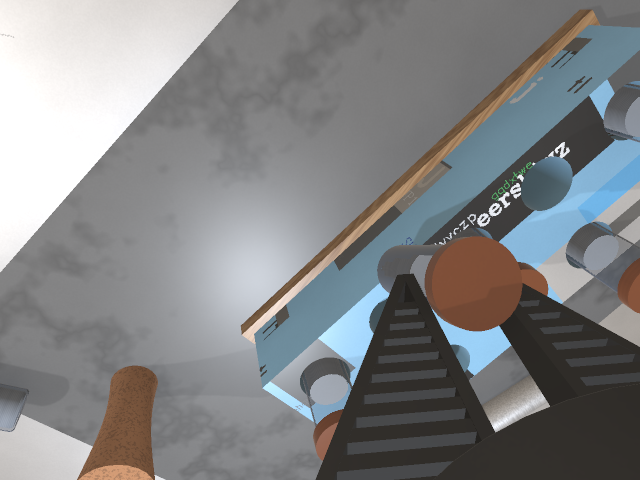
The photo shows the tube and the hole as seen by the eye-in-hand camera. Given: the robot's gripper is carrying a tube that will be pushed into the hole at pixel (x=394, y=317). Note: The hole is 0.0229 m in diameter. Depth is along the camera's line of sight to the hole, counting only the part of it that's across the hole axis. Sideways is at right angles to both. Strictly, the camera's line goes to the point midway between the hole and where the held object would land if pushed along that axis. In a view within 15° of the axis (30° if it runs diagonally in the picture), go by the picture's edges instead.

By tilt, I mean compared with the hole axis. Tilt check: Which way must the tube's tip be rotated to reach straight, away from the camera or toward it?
The tip must be rotated 24° toward the camera.
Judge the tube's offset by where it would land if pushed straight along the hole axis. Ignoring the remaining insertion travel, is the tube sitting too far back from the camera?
No.
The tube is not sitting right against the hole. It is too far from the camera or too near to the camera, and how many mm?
Too near to the camera, by 27.2 mm.
